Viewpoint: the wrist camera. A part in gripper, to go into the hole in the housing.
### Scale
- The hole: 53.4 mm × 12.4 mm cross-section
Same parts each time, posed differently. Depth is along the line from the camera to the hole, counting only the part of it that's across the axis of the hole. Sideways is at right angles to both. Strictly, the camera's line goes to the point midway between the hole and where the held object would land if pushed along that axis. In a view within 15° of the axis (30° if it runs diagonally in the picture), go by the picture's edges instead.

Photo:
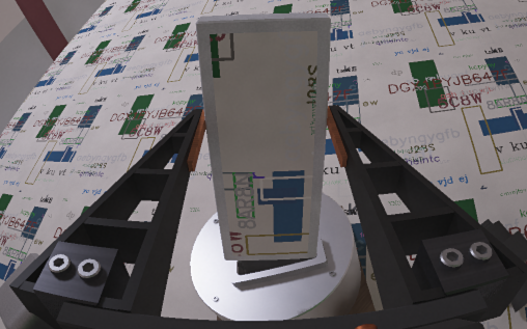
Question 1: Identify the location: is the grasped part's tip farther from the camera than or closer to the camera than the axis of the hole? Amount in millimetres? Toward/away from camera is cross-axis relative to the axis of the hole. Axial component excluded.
Closer, 16 mm
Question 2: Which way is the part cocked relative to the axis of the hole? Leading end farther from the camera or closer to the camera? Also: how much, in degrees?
Closer, 2 deg
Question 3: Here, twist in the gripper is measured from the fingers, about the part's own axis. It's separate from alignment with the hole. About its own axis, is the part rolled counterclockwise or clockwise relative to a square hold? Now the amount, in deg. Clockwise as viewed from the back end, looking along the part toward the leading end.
0 deg

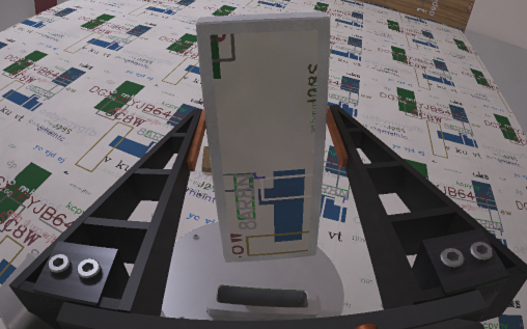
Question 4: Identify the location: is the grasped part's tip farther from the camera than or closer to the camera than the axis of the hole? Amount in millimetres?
Farther, 13 mm
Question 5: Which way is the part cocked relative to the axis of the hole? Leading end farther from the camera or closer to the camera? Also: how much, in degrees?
Farther, 4 deg
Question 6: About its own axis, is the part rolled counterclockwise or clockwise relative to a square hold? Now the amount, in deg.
Counterclockwise, 4 deg

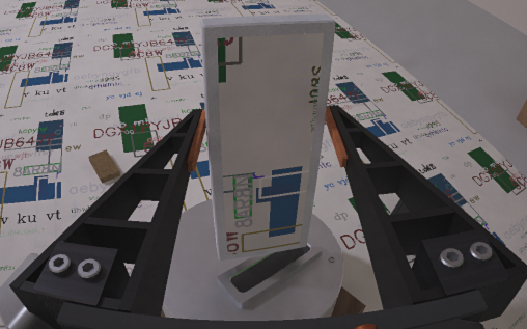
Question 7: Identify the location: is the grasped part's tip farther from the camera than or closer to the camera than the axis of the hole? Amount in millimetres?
Farther, 4 mm
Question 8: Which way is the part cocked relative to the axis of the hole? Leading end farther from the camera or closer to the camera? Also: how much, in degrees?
0 deg
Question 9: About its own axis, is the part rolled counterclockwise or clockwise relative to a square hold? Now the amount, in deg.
Counterclockwise, 12 deg
